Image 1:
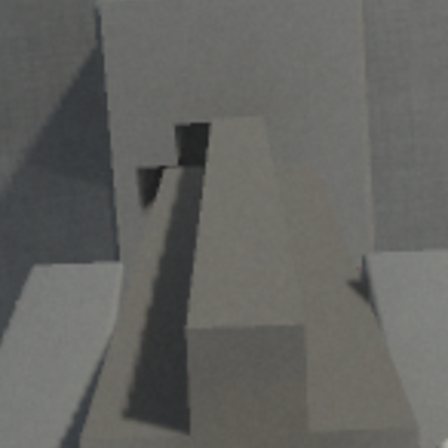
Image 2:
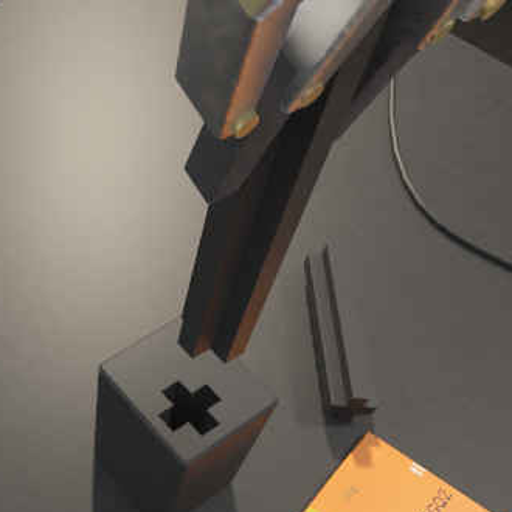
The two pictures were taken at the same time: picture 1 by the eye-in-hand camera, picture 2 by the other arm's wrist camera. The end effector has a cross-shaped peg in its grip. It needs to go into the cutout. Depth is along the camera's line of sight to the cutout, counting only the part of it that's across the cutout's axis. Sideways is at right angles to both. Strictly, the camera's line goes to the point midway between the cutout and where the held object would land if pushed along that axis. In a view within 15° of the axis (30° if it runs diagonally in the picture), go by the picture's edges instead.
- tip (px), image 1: [240, 190]
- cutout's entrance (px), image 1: [203, 188]
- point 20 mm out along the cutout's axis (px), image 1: [200, 211]
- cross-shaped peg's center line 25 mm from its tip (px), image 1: [241, 226]
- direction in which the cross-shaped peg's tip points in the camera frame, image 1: [0.00, -0.12, 0.99]
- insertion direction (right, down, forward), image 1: [0.00, -0.12, 0.99]
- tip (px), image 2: [211, 335]
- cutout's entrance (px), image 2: [190, 407]
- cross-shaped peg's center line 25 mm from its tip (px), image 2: [228, 283]
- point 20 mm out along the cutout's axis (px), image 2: [199, 378]
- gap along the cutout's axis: 33.2 mm
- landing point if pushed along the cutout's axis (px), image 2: [194, 388]
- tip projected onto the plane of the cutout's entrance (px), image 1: [239, 155]
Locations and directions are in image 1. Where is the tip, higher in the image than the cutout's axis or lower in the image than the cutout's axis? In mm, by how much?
6.2 mm higher
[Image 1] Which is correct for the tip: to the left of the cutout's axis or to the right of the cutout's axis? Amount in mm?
6.7 mm right
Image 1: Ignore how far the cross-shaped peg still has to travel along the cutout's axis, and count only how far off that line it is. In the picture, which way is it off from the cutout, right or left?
right
